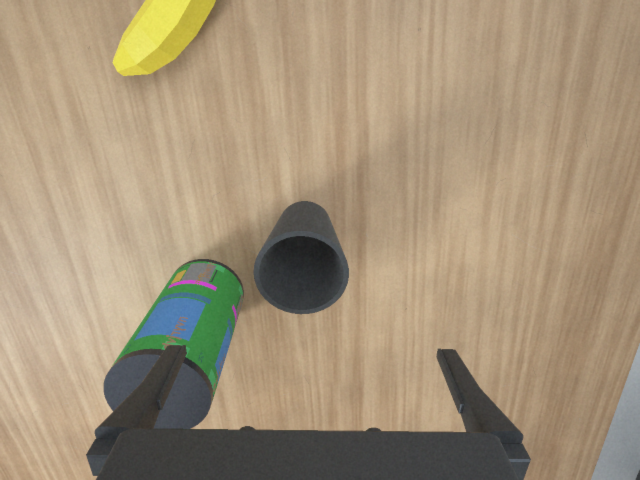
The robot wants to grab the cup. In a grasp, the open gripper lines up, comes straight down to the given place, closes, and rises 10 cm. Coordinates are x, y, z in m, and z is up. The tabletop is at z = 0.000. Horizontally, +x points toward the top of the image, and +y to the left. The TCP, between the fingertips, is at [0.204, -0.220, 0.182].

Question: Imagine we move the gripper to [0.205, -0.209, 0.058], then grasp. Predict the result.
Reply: It slips out as the fingers close.

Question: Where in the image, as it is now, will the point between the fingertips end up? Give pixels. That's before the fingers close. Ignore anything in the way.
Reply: [299, 227]

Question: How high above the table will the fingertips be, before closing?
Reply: 0.058 m

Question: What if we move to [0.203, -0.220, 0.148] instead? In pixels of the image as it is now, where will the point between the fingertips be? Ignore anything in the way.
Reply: [313, 304]

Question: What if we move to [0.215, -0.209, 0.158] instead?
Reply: [286, 295]

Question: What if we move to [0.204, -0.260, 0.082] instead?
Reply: [379, 243]

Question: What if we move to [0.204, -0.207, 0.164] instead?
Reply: [283, 323]

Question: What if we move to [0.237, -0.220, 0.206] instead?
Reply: [310, 316]

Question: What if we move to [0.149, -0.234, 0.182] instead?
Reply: [344, 446]

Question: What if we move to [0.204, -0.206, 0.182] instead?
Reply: [277, 350]

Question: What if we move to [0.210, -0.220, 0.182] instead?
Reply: [312, 339]
